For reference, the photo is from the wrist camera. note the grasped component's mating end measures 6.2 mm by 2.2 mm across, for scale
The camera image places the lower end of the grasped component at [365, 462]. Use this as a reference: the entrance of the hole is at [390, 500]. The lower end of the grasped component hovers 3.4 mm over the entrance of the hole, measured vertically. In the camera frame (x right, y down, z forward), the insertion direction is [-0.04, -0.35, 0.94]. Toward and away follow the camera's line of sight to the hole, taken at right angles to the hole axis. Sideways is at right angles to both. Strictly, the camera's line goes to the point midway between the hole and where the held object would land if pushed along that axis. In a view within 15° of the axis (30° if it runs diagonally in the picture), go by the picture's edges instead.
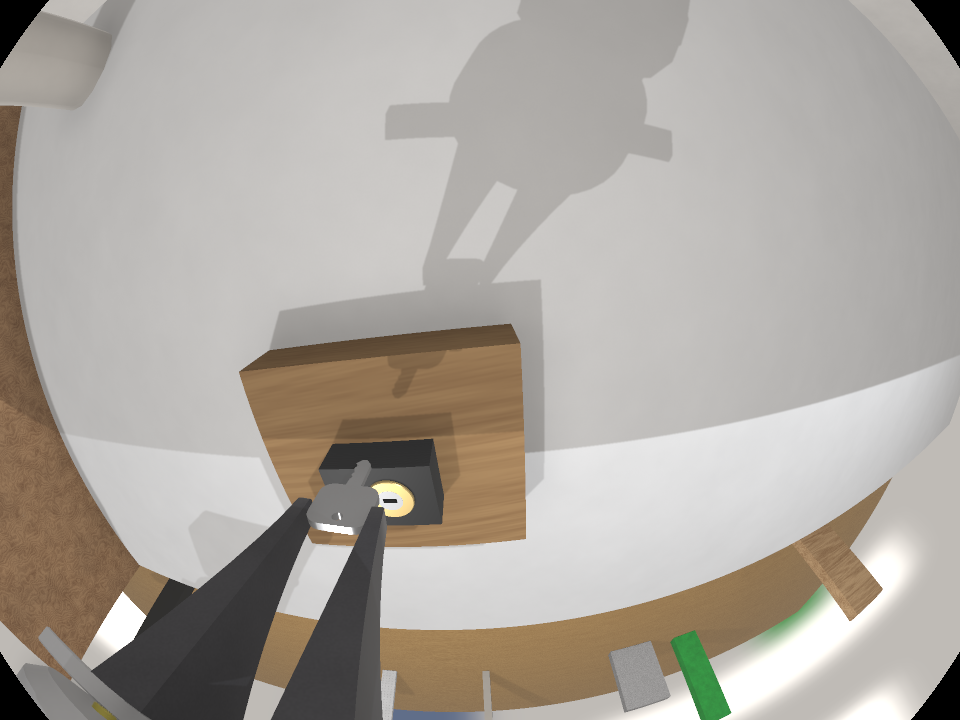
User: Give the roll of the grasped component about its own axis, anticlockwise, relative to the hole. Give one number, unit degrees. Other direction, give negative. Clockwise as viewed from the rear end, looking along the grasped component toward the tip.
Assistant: -7

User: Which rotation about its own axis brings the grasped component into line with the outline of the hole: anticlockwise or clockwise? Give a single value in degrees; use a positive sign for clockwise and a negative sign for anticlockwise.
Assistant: -7
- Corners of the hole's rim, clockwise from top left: [382, 498], [396, 498], [397, 502], [383, 503]
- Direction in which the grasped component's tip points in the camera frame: [-0.02, -0.28, 0.96]

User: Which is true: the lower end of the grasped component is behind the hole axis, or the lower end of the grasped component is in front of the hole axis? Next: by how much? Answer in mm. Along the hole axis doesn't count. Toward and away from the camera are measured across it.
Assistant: In front, 21 mm

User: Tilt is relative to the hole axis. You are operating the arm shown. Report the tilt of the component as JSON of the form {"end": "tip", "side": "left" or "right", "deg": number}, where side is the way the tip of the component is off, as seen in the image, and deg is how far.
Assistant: {"end": "tip", "side": "right", "deg": 3}

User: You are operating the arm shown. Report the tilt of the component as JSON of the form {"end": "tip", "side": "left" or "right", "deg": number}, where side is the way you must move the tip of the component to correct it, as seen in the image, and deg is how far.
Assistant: {"end": "tip", "side": "left", "deg": 3}
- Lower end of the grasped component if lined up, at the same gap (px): [388, 505]
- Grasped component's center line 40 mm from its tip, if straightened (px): [339, 532]
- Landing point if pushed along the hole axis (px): [367, 457]

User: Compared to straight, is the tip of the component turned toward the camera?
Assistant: No

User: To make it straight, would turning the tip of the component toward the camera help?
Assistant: Yes
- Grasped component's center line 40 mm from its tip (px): [335, 525]
